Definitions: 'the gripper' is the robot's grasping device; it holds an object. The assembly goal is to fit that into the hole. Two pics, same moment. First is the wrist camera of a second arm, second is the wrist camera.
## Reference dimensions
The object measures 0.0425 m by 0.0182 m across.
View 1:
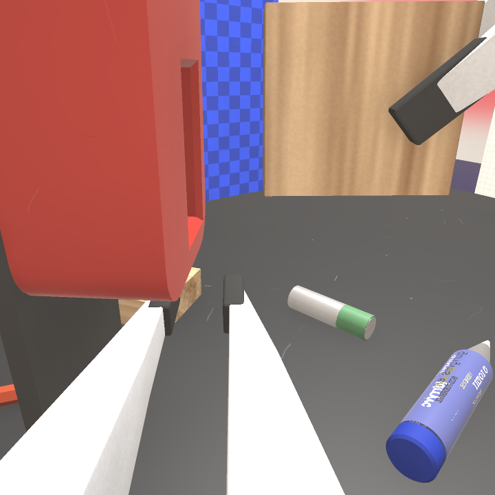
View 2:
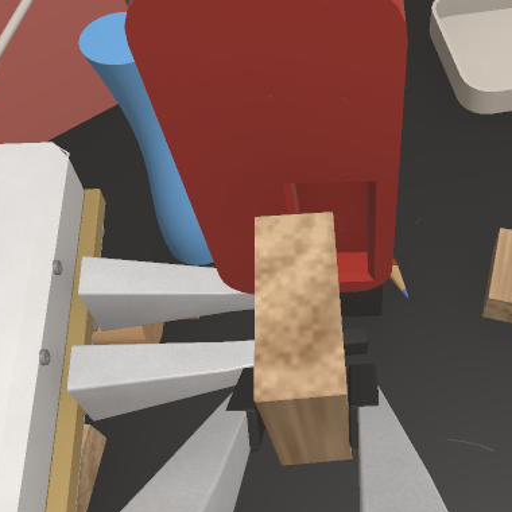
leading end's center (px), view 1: (263, 104)
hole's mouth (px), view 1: (193, 154)
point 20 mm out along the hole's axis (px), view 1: (263, 155)
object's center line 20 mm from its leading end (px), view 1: (343, 103)
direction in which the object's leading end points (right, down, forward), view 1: [-1.00, 0.01, 0.00]
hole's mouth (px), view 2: (333, 238)
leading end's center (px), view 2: (302, 266)
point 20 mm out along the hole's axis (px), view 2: (335, 294)
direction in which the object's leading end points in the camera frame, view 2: [-0.10, -0.86, 0.50]
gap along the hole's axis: 19.7 mm
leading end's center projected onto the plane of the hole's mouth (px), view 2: (303, 208)
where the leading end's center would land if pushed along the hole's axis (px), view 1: (186, 102)
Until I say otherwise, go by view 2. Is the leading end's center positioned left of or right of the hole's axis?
left
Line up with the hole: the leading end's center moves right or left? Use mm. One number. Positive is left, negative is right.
-8.9
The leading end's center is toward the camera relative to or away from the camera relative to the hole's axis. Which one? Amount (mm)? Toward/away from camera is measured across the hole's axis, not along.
toward, 13.9 mm
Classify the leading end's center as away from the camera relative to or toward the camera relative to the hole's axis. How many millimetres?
toward, 13.9 mm
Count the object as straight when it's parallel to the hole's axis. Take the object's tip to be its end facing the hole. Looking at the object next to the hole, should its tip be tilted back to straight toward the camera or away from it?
Its tip should be tilted back toward the camera.
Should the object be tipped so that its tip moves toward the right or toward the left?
Its tip should move toward the right.
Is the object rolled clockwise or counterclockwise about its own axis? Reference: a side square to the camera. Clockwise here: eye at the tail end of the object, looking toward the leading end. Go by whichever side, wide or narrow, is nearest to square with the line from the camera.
counterclockwise
